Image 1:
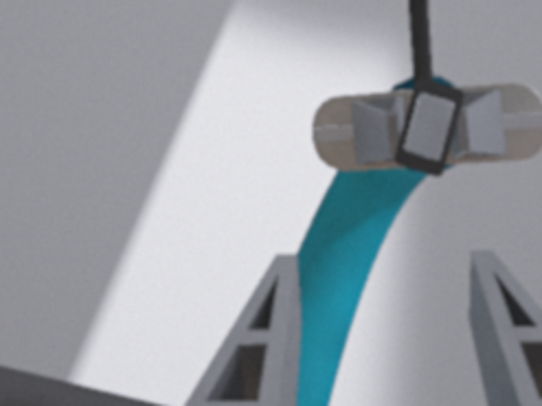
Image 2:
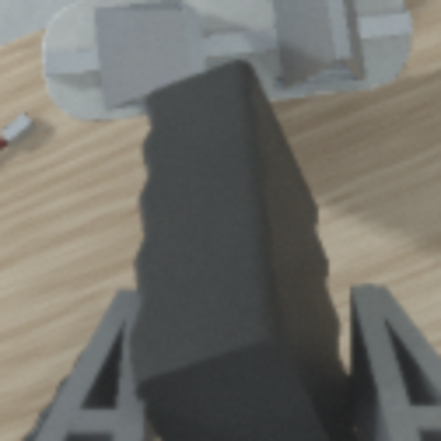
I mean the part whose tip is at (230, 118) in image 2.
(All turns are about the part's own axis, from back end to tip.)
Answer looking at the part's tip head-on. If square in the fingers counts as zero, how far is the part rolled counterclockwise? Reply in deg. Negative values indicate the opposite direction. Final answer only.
-21
